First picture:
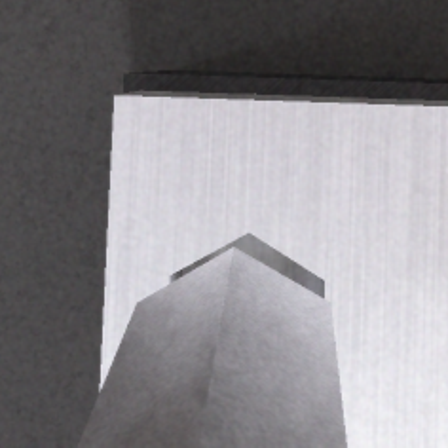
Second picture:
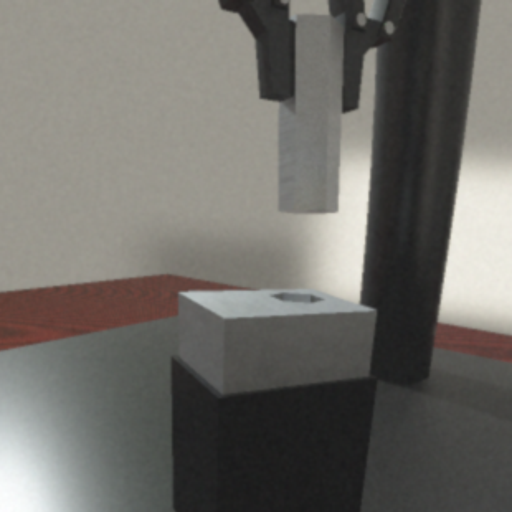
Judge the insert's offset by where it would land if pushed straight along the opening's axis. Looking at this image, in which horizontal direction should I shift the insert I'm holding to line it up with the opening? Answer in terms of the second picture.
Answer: To the left.

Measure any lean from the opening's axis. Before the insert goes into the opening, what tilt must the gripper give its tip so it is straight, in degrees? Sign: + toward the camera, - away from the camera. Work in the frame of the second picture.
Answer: -5°

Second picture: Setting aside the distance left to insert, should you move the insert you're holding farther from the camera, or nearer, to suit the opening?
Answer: Farther

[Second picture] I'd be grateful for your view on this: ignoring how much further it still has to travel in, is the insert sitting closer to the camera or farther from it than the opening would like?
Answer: closer

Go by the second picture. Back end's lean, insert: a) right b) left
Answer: b

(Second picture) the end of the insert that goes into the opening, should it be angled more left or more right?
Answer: left
